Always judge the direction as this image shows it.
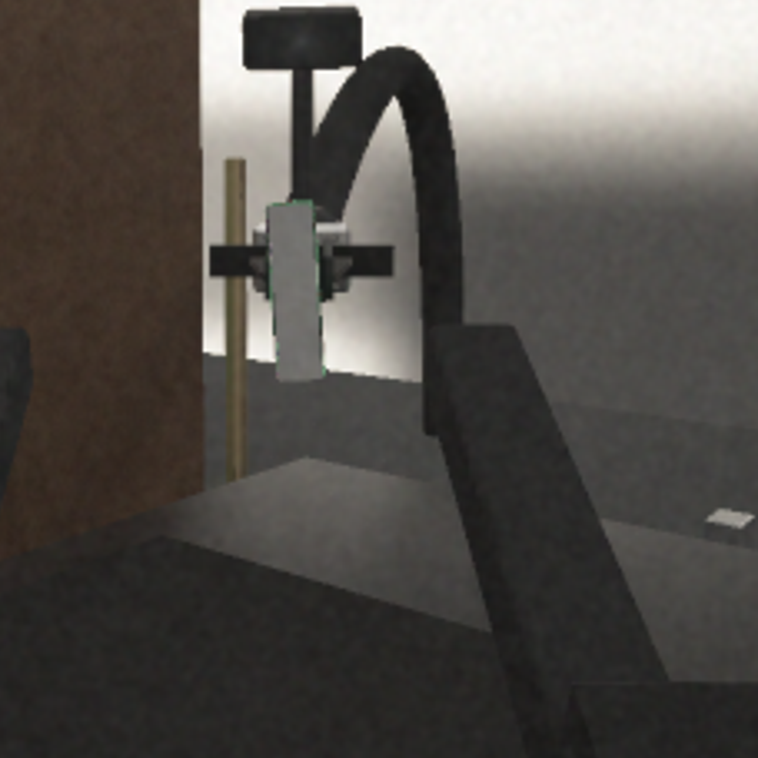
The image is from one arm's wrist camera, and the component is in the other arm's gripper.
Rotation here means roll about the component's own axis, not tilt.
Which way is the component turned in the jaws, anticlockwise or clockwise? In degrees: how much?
4 degrees anticlockwise
